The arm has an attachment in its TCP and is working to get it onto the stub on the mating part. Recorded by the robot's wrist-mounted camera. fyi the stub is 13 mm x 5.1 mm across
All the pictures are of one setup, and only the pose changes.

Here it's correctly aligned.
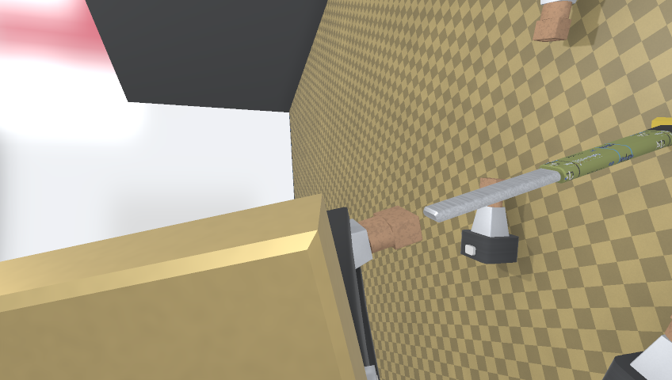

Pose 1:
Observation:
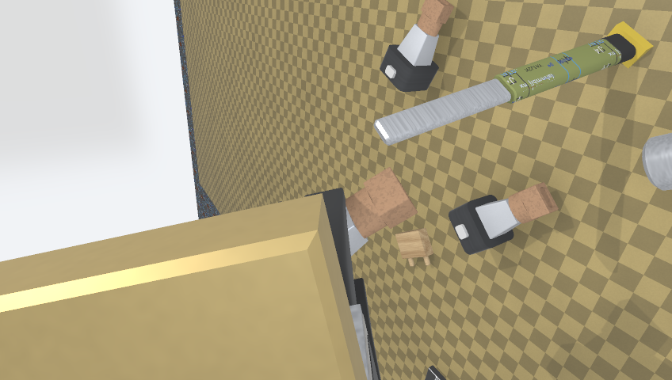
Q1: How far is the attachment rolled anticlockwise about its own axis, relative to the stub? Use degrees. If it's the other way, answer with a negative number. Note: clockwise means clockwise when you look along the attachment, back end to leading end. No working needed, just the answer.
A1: 21
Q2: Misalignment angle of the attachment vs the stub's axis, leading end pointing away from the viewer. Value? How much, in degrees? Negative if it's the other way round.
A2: -26
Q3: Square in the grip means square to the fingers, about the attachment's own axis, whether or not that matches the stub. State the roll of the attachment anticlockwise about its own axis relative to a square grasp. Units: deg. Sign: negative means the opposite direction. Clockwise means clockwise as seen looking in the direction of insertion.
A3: -32
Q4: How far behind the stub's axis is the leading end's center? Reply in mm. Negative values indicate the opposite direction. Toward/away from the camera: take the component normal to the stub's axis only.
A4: -10.8
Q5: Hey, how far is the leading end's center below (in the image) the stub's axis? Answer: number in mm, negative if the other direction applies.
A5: 24.0
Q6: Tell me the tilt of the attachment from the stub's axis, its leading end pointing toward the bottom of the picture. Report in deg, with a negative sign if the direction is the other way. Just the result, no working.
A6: -11
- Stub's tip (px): (379, 133)
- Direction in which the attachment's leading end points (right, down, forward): [0.84, -0.52, -0.17]

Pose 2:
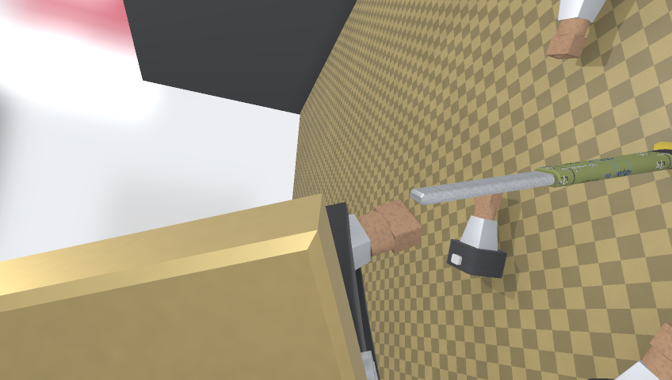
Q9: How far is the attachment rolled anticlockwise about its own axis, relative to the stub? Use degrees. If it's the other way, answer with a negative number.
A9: -26
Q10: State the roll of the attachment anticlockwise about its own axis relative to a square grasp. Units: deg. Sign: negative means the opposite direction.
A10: -26
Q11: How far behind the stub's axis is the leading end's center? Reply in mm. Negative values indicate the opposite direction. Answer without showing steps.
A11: 3.6
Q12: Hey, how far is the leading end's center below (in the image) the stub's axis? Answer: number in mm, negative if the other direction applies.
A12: 9.4
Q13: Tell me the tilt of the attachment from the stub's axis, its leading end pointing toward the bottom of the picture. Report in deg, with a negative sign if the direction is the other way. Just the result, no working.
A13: -9
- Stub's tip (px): (415, 197)
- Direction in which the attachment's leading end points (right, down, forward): [0.93, -0.28, 0.23]

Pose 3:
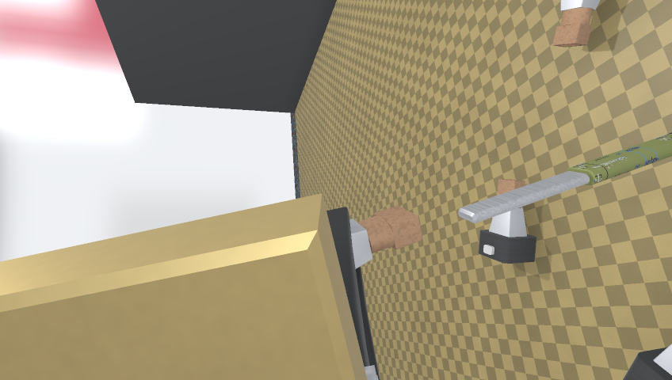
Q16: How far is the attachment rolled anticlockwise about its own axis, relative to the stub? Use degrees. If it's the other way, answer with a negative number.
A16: 0
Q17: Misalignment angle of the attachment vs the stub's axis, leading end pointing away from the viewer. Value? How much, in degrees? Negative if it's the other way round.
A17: 0
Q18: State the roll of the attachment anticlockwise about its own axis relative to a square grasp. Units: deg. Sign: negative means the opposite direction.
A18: 0
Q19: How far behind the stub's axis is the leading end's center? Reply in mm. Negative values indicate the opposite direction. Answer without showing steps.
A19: -3.5
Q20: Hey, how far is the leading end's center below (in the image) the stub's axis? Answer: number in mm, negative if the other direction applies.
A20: -5.5
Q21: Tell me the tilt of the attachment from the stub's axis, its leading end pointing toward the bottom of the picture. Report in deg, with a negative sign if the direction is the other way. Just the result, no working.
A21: 0
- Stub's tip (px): (465, 216)
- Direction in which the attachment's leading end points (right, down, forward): [0.93, -0.28, 0.23]

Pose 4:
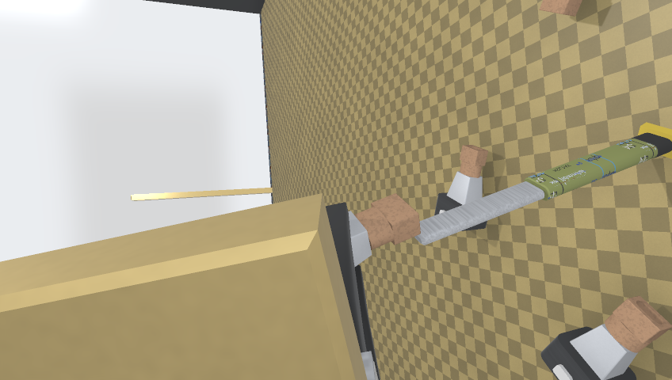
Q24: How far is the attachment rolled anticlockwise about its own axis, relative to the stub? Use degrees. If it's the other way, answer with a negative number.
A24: 0
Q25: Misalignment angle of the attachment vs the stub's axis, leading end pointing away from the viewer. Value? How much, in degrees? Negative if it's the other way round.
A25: -1
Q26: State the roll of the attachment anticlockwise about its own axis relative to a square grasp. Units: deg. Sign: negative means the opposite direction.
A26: -15
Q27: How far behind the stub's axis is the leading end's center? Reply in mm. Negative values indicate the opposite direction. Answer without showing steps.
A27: -7.3
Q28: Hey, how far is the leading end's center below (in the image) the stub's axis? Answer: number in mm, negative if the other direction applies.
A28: -10.1
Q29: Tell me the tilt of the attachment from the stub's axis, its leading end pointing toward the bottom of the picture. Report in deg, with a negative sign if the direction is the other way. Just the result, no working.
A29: -2
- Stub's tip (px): (415, 235)
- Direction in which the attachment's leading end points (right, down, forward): [0.91, -0.35, 0.22]

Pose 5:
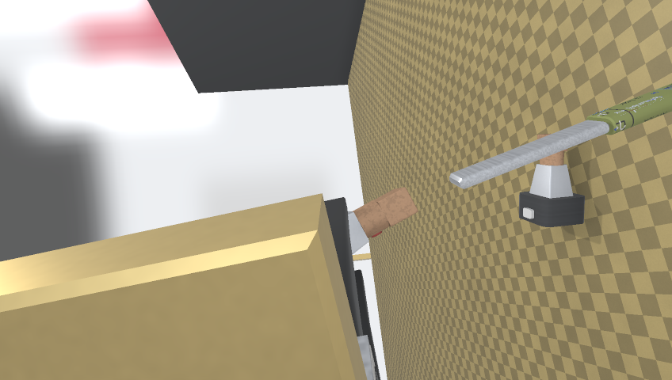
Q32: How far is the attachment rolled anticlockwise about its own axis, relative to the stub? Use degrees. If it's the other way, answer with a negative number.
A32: 17
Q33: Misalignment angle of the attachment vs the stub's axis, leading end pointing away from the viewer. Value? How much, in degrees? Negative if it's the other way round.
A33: 2
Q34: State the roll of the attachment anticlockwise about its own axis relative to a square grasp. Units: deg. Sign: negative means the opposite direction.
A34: 17
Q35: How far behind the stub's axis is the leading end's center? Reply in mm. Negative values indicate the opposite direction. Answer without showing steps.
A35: -1.7
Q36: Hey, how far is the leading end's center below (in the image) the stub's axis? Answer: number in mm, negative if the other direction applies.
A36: -0.7
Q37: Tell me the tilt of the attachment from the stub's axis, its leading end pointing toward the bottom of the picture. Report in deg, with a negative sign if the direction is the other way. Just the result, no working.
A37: -7
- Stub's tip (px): (454, 182)
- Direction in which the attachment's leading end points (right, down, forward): [0.88, -0.47, 0.08]

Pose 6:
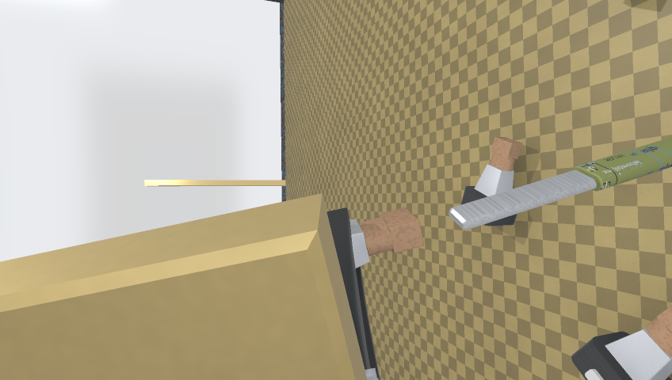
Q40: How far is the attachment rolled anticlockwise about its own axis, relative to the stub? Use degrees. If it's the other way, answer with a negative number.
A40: 16
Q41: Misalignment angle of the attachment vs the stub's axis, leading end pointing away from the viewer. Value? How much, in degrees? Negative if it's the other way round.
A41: -7
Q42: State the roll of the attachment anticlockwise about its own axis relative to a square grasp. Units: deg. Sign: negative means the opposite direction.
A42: 0
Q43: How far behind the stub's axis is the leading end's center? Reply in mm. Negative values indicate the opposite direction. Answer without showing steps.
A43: 3.1
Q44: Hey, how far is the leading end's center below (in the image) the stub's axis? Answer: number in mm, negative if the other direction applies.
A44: -2.9
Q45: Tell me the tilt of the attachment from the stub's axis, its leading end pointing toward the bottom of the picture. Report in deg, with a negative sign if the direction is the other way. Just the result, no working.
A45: 2
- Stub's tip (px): (455, 219)
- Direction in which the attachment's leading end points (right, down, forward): [0.96, -0.25, 0.07]

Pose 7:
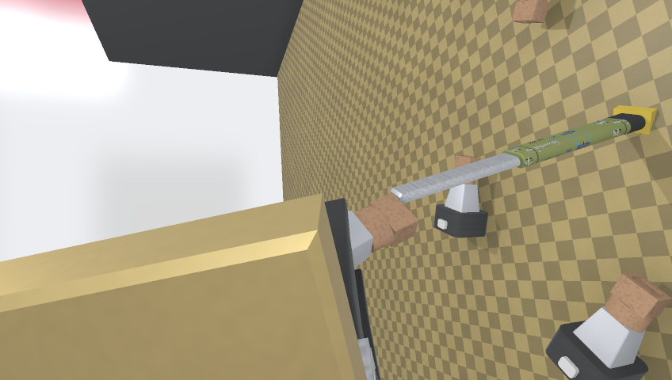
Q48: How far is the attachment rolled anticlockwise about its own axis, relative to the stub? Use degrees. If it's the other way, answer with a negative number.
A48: -26
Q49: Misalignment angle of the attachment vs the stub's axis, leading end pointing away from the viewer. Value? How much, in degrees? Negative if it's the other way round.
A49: 8
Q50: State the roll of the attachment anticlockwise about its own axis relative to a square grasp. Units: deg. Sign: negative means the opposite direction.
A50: -32
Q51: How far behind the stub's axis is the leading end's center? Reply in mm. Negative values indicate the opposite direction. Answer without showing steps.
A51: -7.3
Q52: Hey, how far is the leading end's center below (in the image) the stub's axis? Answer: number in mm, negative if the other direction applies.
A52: 8.5
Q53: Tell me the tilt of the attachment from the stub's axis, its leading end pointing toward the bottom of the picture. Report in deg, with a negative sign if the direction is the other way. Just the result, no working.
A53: -5
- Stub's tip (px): (394, 196)
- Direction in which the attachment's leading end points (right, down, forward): [0.87, -0.34, 0.37]
